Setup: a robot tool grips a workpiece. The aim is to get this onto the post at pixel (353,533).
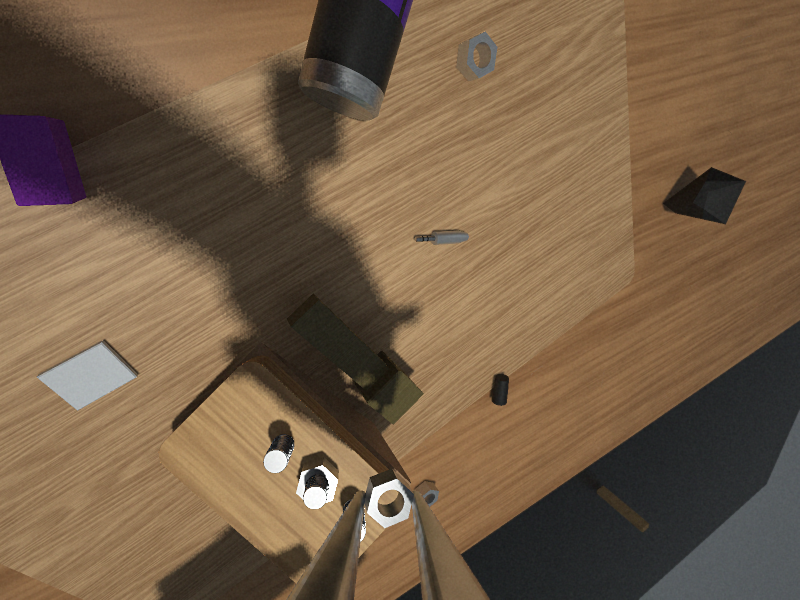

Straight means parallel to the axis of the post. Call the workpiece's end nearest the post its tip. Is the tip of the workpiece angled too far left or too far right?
Too far left

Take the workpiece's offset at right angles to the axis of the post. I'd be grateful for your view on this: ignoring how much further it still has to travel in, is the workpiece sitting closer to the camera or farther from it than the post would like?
closer

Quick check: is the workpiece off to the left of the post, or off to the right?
It's off to the right.

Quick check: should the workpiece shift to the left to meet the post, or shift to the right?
It should shift to the left.

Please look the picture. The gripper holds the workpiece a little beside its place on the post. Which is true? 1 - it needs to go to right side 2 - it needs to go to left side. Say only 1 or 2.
2
